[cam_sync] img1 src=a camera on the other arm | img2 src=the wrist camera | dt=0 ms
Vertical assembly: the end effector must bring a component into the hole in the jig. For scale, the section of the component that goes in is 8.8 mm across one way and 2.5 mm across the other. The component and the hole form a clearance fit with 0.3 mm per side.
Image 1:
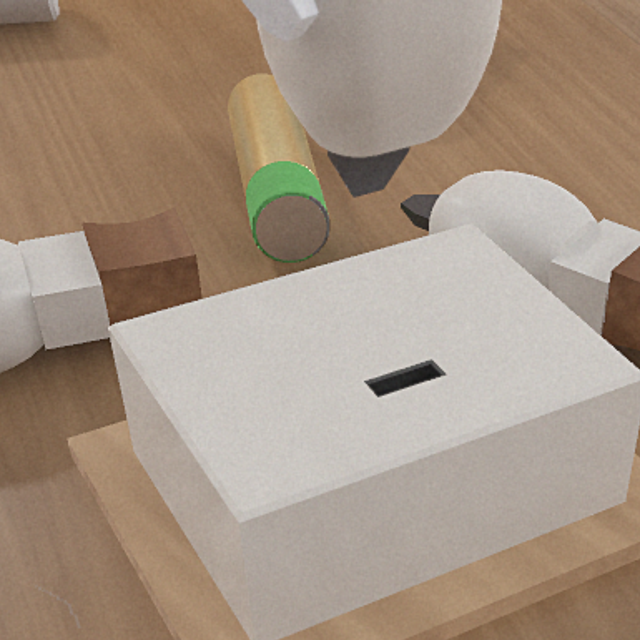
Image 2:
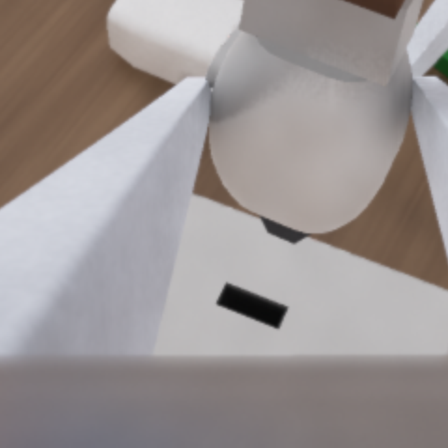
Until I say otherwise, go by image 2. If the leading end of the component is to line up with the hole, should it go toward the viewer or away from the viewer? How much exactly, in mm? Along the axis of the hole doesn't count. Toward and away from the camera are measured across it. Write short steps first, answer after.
Image 2: lower end at x=282, y=235, hole at x=252, y=305
Image 1: lower end at x=366, y=190, hole at x=405, y=377
Let g be the gap along the axis, d the offset away from image 2's camera, and s the offset to the right in image 2
s ≈ 3.7 mm
In image 2 it looks 8.9 mm out along the axis: 0.43 g + 0.9 d - 0.02 s = 8.9
In image 1 it looks 20.8 mm out along the axis: 0.81 g - 0.39 d - 0.45 s = 20.8
Solving: g = 26.5 mm, d = -2.7 mm
Answer: 2.7 mm away

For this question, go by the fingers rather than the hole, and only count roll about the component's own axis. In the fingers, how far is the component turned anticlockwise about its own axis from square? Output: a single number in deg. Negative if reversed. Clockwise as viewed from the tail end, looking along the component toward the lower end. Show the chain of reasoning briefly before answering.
Across its lower end, its midline runs from x=269, y=230 to x=295, y=241
Square in the fingers, that would run from x=268, y=234 to x=296, y=237
So it's rolled about 22° clockwise
Answer: -22

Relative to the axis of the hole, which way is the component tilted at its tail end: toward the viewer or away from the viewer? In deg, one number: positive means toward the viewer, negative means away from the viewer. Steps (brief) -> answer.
Lower end at x=282, y=235
30 mm back along its center line: x=319, y=69
If it were straight, that would be at x=292, y=103
The difference has a component of 38.5 px away from the viewer
At about 7.21 px/mm, that's 38.5 / 7.21 = 5.3 mm
Its tail end leans asin(5.3 / 30) = 10° that way, so its lower end points toward the viewer
Answer: -10

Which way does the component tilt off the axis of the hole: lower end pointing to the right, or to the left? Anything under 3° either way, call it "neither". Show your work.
Lower end at x=282, y=235
30 mm back along its center line: x=319, y=69
If it were straight, that would be at x=292, y=103
The difference has a component of 25.6 px to the right
At about 8.85 px/mm, that's 25.6 / 8.85 = 2.9 mm
Its tail end leans asin(2.9 / 30) = 6° that way, so its lower end points to the left
Answer: left
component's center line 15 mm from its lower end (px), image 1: x=373, y=70
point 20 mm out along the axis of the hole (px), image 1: x=406, y=238
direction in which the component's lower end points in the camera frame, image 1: [-0.09, 0.53, 0.84]
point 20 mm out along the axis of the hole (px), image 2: x=254, y=239
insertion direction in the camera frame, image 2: [-0.04, 0.66, 0.75]
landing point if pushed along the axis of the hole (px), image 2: x=276, y=324
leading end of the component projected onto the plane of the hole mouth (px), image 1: x=370, y=382
